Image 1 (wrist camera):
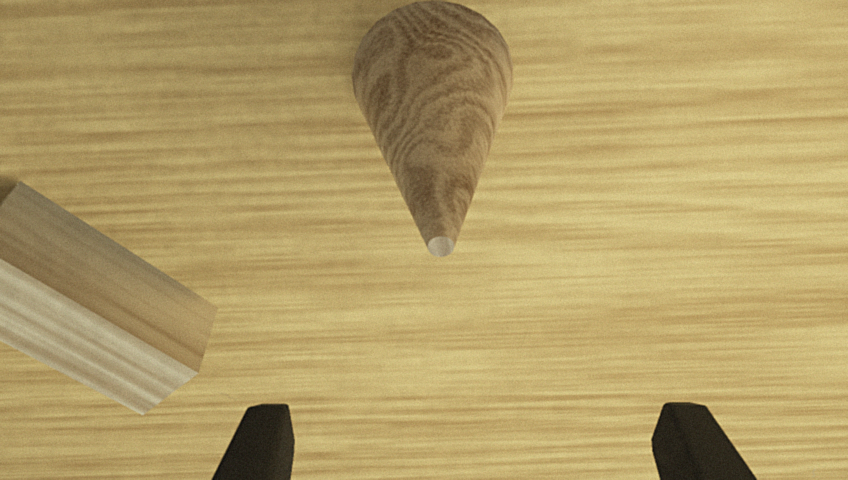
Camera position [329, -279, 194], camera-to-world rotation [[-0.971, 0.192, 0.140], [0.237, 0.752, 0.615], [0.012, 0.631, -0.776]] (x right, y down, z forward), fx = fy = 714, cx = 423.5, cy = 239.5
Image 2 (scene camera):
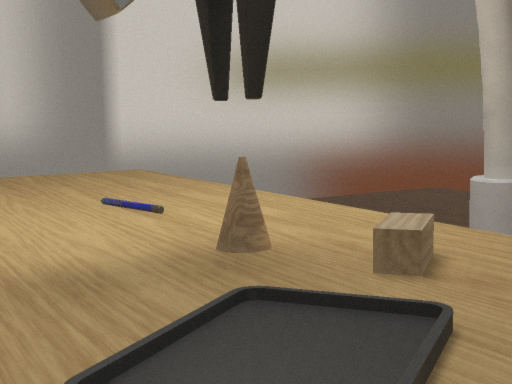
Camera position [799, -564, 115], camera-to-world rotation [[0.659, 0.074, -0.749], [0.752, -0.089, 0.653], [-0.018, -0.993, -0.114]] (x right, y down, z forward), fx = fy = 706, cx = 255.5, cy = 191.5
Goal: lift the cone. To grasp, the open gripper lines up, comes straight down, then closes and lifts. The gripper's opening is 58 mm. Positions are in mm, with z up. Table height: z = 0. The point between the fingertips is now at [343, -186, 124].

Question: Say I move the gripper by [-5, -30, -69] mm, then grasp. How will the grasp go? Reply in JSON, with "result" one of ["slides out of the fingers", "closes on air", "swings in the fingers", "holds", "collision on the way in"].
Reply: {"result": "closes on air"}
